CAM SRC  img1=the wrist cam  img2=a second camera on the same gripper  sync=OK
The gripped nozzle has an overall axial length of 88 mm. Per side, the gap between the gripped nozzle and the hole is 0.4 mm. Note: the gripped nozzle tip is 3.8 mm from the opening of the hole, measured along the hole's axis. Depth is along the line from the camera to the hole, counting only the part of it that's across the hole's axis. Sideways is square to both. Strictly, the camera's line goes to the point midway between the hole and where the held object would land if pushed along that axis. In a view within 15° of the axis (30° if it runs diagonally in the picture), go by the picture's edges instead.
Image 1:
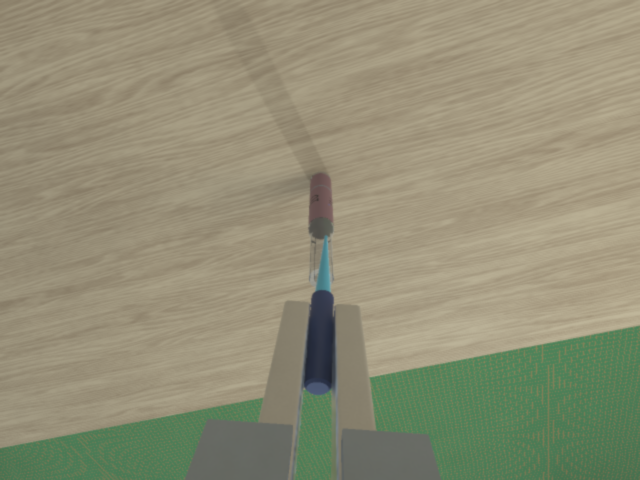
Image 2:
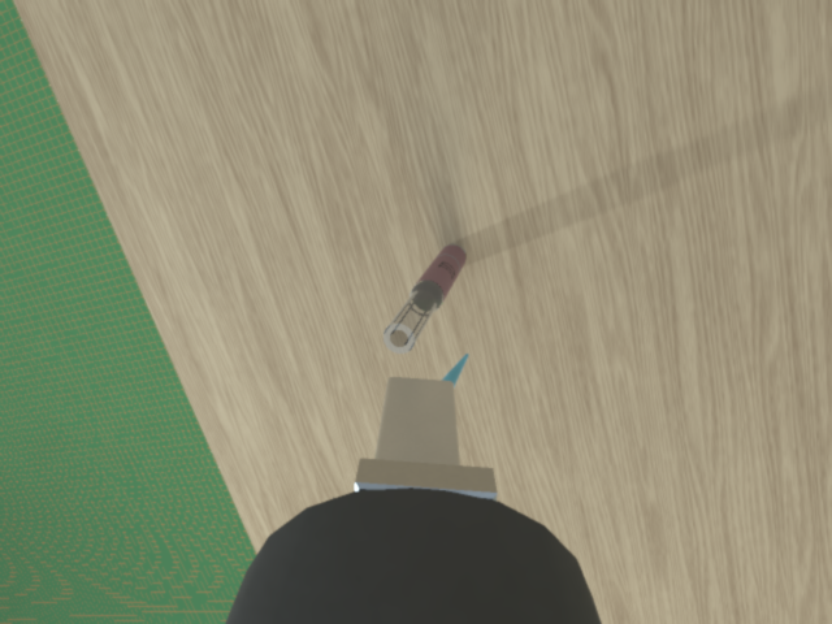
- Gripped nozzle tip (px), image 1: (325, 236)
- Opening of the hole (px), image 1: (321, 278)
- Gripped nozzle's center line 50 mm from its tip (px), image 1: (322, 308)
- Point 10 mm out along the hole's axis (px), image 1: (321, 289)
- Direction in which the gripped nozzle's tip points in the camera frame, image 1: [0.05, -0.61, 0.79]
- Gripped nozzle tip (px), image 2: (467, 354)
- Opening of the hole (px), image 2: (398, 338)
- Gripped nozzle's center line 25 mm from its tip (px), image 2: (450, 380)
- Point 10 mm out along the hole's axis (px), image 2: (392, 348)
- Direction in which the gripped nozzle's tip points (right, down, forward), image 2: [0.33, -0.30, 0.89]
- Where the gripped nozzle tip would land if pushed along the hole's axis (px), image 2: (468, 351)
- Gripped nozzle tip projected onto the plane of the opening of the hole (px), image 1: (325, 232)

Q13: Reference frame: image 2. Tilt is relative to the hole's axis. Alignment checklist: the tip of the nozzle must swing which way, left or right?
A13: left

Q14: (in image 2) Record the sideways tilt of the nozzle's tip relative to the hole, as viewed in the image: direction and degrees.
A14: Right, 6°

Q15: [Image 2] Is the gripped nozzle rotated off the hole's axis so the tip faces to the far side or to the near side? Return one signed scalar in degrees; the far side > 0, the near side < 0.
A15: 0
